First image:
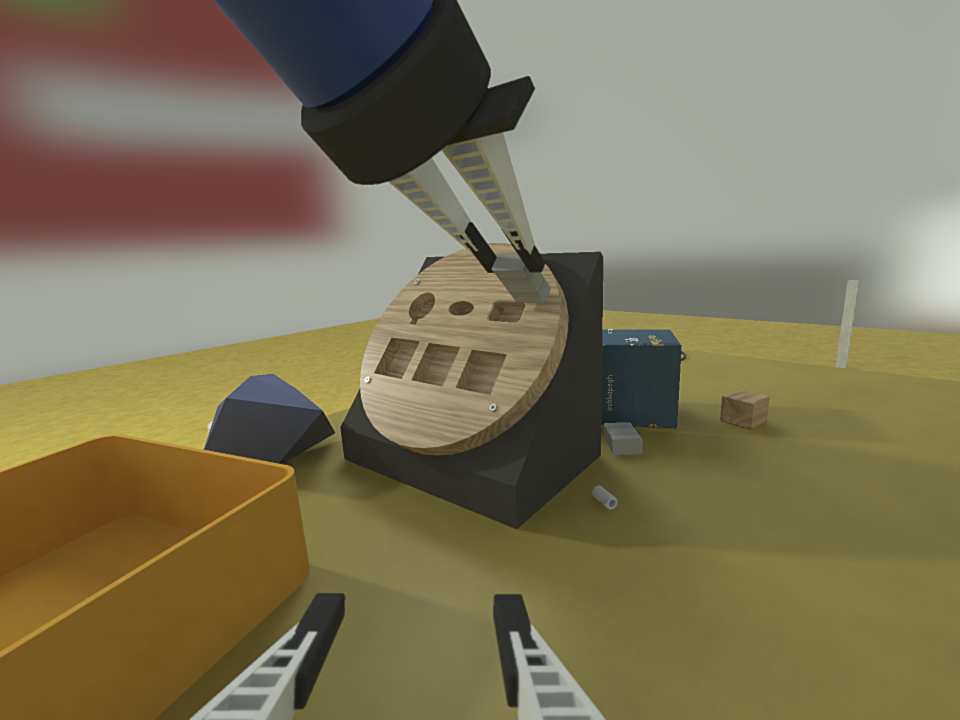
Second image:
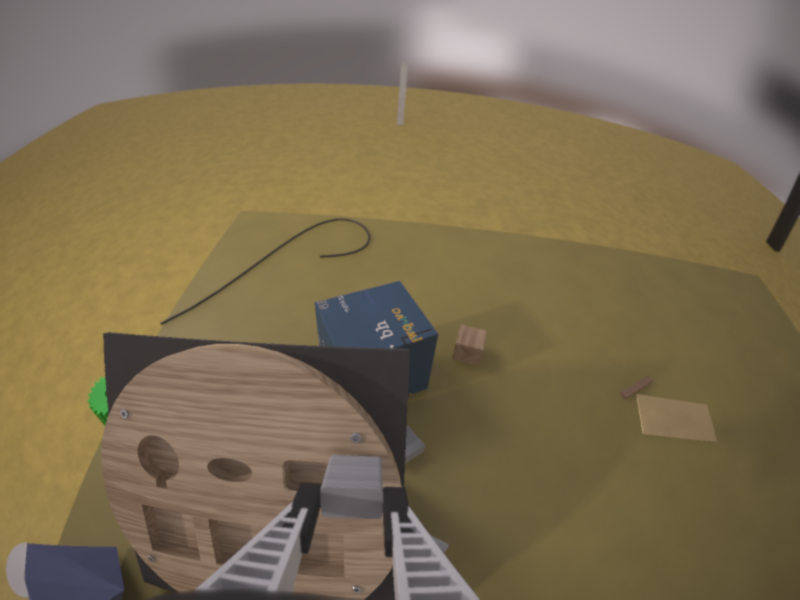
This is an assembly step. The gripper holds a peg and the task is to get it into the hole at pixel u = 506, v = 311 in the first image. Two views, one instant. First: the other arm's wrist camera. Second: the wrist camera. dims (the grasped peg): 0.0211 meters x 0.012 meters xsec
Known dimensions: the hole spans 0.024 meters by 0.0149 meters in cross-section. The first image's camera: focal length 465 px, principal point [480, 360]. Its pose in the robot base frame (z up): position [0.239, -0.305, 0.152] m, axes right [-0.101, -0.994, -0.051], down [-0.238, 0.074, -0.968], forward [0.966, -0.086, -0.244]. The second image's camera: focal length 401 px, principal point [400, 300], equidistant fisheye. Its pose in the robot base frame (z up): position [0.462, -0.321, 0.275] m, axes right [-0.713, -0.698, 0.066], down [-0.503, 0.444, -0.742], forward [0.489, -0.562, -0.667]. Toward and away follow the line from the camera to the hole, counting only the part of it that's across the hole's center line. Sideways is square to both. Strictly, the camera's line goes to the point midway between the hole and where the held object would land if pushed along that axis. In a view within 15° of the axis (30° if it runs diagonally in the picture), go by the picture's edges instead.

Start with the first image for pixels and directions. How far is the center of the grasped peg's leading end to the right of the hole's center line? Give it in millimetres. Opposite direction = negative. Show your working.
Leading end at [532, 294], hole at [506, 311]
Gap along the axis ≈ 6.3 mm
Pushed straight in, it lands at [537, 300]
Its miss has a component of 30.8 px to the right
Scale that way ≈ 1.63 px/mm
Offset = 30.8 / 1.63 = 18.9 mm
Final answer: 18.9

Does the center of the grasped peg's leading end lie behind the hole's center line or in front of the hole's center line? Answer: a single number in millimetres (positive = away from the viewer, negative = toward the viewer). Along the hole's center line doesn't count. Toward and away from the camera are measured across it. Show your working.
The first image: leading end at [532, 294], hole at [506, 311]
The second image: leading end at [355, 469], hole at [311, 478]
Let g be the gap along the axis, d the offset away from the first image's camera, and s the offset to the right in the first image
s ≈ 18.9 mm
In the first image it looks -2.9 mm out along the axis: 0.72 g + 0.7 d - 0.03 s = -2.9
In the second image it looks 15.9 mm across the axis (right is positive): -0.93 d + 0.36 s = 15.9
Solving: g = 6.3 mm, d = -9.8 mm
Final answer: -9.8

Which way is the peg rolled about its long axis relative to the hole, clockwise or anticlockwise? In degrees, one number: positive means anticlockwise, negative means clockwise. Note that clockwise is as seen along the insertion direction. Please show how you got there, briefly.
Across its leading end, its midline runs from [529, 303] to [536, 286]
Matched to the hole, that would run from [529, 303] to [536, 286]
So it's rolled about 0°
Final answer: 0
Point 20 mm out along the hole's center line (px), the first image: [490, 292]
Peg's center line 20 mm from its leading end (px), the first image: [518, 273]
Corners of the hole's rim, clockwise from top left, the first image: [495, 300], [526, 301], [517, 322], [486, 319]
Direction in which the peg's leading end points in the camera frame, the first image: [0.49, 0.50, 0.72]
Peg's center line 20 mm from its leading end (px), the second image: [353, 490]
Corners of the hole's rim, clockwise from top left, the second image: [283, 461], [338, 464], [339, 494], [285, 490]
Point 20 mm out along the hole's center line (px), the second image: [304, 500]
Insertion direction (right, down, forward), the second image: [-0.06, -0.01, 1.00]
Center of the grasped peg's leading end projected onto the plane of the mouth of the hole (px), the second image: [356, 463]
